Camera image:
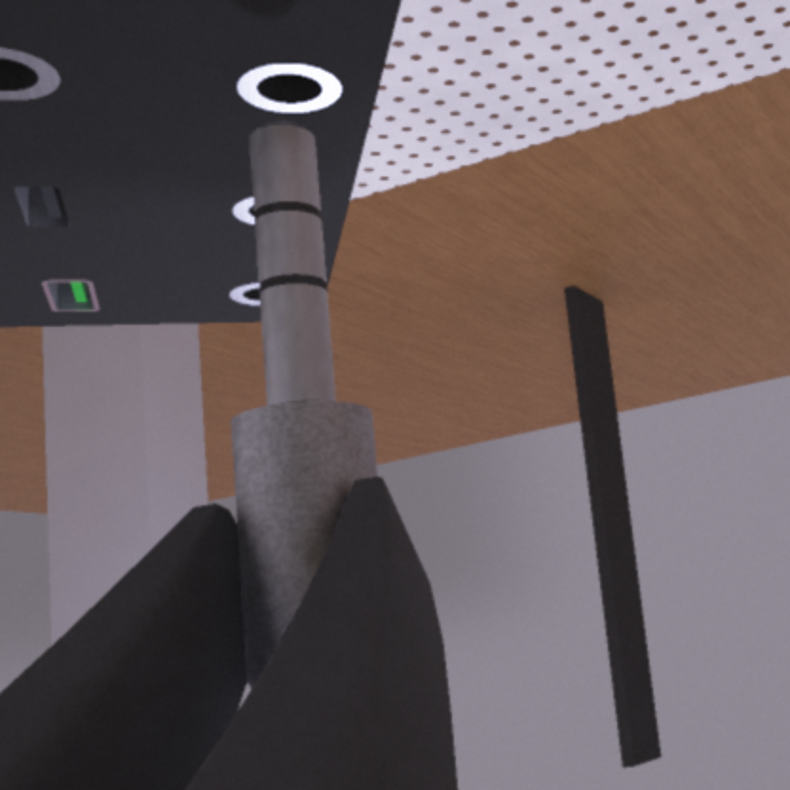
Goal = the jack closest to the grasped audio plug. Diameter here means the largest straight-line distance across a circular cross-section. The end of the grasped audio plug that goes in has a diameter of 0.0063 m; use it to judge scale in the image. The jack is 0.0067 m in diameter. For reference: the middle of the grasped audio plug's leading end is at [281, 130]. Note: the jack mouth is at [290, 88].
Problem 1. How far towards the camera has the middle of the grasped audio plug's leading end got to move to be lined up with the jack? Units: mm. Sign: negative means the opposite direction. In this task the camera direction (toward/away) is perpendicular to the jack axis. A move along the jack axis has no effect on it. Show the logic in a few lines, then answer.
Leading end at [281, 130], jack at [290, 88]
Gap along the axis ≈ 6.6 mm
Pushed straight in, it lands at [277, 71]
Its miss has a component of 17.1 px nearer to the camera
Scale that way ≈ 4.77 px/mm
Offset = 17.1 / 4.77 = 3.6 mm
Final answer: -3.6
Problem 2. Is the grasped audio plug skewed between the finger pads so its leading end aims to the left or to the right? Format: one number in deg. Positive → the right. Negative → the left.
0
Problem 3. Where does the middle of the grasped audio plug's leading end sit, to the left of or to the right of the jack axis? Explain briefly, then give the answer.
Leading end at [281, 130], jack at [290, 88]
Gap along the axis ≈ 6.6 mm
Pushed straight in, it lands at [277, 71]
Its miss has a component of 11.4 px to the left
Scale that way ≈ 10.11 px/mm
Offset = 11.4 / 10.11 = 1.1 mm
Final answer: Left
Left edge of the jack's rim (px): [256, 88]
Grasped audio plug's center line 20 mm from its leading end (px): [295, 318]
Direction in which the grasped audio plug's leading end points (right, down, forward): [-0.14, -0.97, 0.20]
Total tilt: 0°
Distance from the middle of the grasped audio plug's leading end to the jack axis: 3.8 mm
